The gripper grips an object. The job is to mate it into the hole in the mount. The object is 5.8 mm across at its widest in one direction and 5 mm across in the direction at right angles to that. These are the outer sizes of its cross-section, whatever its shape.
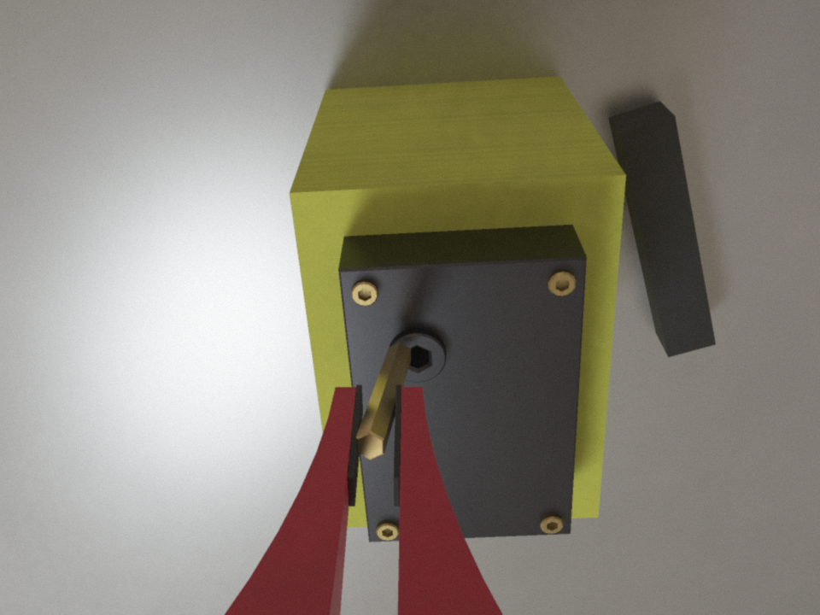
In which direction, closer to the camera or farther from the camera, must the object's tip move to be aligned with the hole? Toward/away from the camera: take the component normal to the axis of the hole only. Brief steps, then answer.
Tip at (399, 353), hole at (417, 359)
Gap along the axis ≈ 3.2 mm
Pushed straight in, it lands at (400, 345)
Its miss has a component of 13.3 px closer to the camera
Scale that way ≈ 3.66 px/mm
Offset = 13.3 / 3.66 = 3.6 mm
Answer: Farther
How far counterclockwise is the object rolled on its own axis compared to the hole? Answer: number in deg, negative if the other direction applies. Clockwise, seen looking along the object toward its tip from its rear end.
-3
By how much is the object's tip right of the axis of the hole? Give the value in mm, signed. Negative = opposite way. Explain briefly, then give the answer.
Tip at (399, 353), hole at (417, 359)
Gap along the axis ≈ 3.2 mm
Pushed straight in, it lands at (400, 345)
Its miss has a component of 17.3 px left
Scale that way ≈ 4.36 px/mm
Offset = 17.3 / 4.36 = 4.0 mm
Answer: -4.0
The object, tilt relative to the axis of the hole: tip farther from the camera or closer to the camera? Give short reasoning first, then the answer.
Tip at (399, 353)
30 mm back along its center line: (380, 414)
If it were straight, that would be at (398, 438)
The difference has a component of 22.2 px closer to the camera
At about 4.16 px/mm, that's 22.2 / 4.16 = 5.3 mm
Its rear end leans asin(5.3 / 30) = 10° that way, so its tip points farther from the camera
Answer: Farther
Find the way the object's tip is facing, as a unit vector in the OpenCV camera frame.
[0.11, -0.33, 0.94]
